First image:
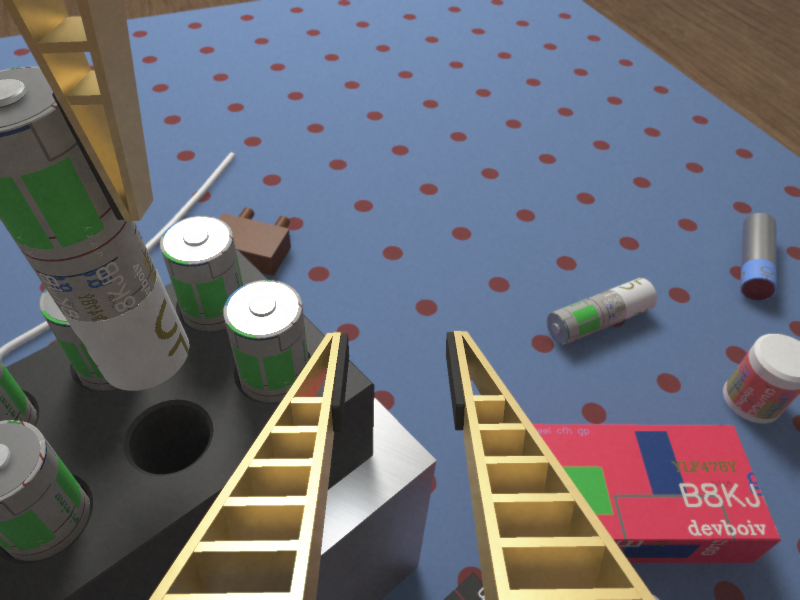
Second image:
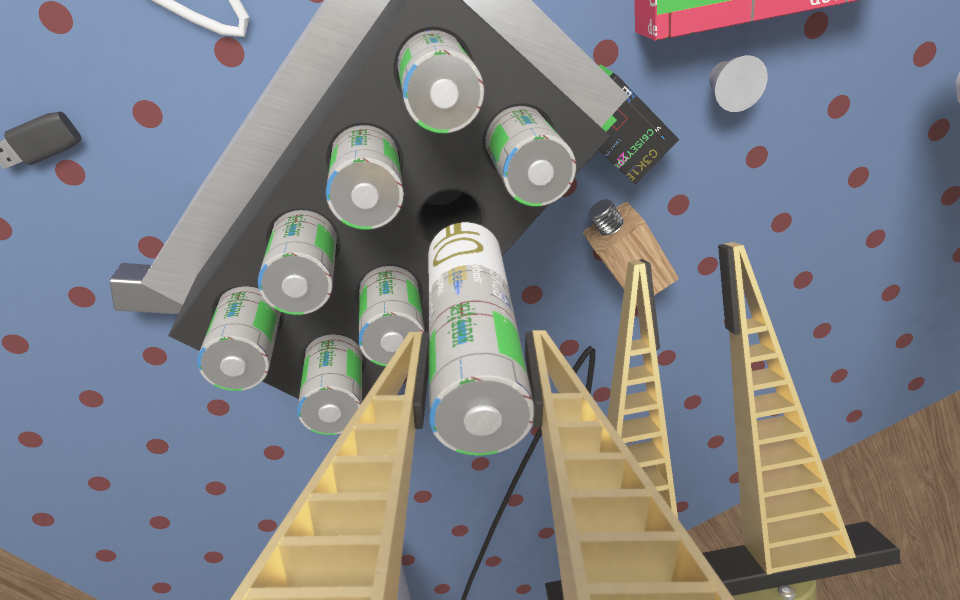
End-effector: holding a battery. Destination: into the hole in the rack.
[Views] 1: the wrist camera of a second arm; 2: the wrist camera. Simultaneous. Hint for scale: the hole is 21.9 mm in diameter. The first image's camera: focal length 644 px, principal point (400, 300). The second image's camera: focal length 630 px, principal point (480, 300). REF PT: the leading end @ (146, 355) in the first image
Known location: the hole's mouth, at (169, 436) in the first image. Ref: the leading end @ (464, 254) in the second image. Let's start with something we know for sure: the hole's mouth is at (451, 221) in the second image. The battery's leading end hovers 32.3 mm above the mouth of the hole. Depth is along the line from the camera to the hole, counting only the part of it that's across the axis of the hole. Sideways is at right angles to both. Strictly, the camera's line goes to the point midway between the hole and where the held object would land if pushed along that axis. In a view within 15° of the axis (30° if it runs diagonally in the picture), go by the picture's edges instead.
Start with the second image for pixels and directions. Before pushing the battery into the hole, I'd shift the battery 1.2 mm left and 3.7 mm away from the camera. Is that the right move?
Not yet. Swing the battery's back end 5° right, pivoting on its leading end. Then make that move, and slide it straight in.
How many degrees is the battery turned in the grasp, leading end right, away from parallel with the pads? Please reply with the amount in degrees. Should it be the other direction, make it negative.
-4
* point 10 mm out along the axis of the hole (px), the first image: (160, 417)
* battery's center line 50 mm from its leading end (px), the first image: (57, 193)
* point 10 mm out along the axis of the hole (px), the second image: (454, 234)
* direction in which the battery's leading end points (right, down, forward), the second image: [-0.07, -0.52, 0.85]
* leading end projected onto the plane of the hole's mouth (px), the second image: (451, 211)
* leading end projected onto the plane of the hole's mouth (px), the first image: (175, 424)
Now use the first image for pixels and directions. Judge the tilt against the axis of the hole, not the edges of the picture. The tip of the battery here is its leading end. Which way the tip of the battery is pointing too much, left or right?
It points too much to the right.
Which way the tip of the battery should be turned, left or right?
It should be turned to the left.
